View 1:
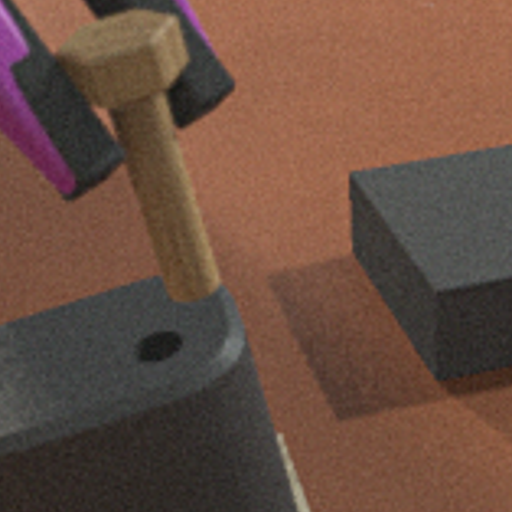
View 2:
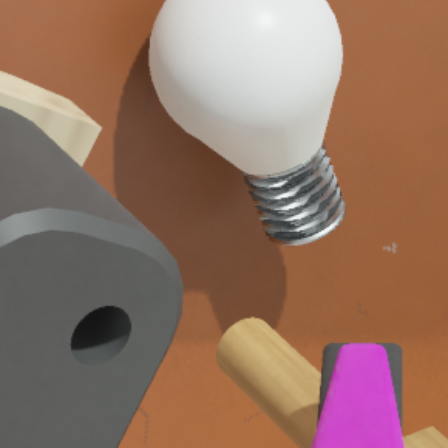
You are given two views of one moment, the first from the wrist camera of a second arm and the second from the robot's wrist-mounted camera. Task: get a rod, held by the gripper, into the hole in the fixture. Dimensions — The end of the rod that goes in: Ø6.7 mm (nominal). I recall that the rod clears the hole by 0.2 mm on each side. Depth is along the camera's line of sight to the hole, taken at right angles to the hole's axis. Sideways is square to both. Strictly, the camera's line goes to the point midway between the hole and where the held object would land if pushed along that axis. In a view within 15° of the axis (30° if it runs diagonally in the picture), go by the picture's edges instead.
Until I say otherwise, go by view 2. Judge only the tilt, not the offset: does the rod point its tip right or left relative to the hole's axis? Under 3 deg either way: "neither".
neither
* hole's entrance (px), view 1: (157, 347)
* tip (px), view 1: (193, 286)
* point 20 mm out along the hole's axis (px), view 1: (113, 218)
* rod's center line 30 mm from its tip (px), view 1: (123, 62)
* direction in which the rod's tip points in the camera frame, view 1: [0.24, 0.82, 0.53]
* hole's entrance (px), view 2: (101, 335)
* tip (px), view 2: (243, 346)
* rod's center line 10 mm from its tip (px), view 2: (293, 394)
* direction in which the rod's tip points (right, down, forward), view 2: [-0.58, -0.30, 0.76]
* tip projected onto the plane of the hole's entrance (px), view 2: (189, 294)
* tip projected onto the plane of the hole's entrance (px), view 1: (218, 364)
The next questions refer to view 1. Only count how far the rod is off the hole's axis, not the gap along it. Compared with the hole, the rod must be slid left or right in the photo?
Left
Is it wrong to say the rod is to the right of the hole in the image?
No
